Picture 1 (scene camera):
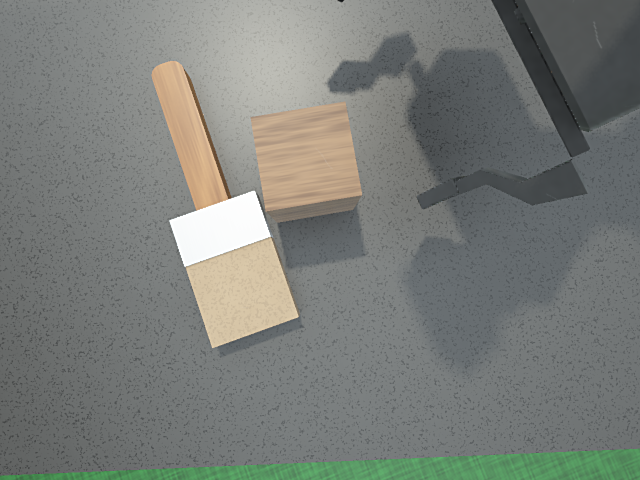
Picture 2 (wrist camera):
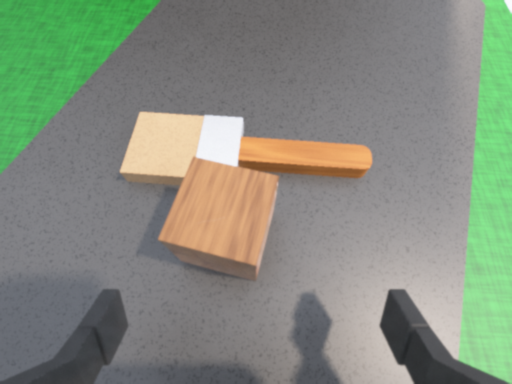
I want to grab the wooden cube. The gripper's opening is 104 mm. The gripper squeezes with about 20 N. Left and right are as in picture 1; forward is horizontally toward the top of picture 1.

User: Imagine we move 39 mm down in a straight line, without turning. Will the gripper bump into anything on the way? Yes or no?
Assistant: Yes
